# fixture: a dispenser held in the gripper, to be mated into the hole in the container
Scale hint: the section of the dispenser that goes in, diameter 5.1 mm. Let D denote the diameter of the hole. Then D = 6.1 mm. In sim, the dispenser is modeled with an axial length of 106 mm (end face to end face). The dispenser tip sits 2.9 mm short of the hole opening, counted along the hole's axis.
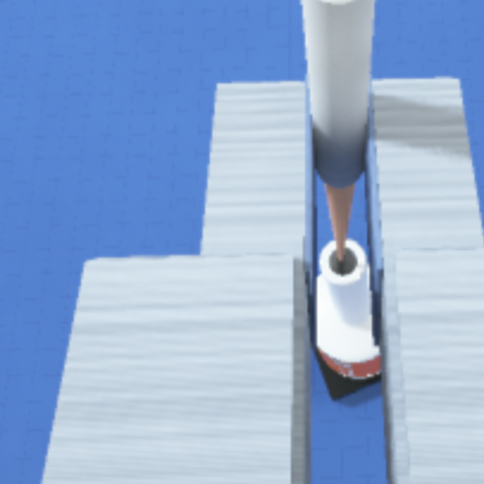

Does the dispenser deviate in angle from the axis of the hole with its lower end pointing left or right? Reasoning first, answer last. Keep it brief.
Lower end at (340, 258)
50 mm back along its center line: (340, 176)
If it were straight, that would be at (323, 181)
The difference has a component of 16.2 px right
At about 6.85 px/mm, that's 16.2 / 6.85 = 2.4 mm
Its tail end leans asin(2.4 / 50) = 3° that way, so its lower end points left
Answer: Left

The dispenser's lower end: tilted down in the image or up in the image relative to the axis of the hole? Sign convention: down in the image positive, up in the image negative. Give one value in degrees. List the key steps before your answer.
Lower end at (340, 258)
50 mm back along its center line: (340, 176)
If it were straight, that would be at (323, 181)
The difference has a component of 4.2 px up in the image
At about 6.54 px/mm, that's 4.2 / 6.54 = 0.6 mm
Its tail end leans asin(0.6 / 50) = 1° that way, so its lower end points down in the image
Answer: 1

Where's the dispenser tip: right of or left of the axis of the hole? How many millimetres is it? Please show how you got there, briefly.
Lower end at (340, 258), hole at (343, 261)
Gap along the axis ≈ 2.9 mm
Pushed straight in, it lands at (341, 261)
Its miss has a component of 1.6 px left
Scale that way ≈ 4.91 px/mm
Offset = 1.6 / 4.91 = 0.3 mm
Answer: Left, 0.3 mm
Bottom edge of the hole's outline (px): (342, 276)
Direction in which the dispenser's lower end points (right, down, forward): [-0.02, 0.40, 0.92]
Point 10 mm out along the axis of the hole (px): (340, 249)
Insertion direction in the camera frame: [0.02, 0.39, 0.92]
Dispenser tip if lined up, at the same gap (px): (342, 258)
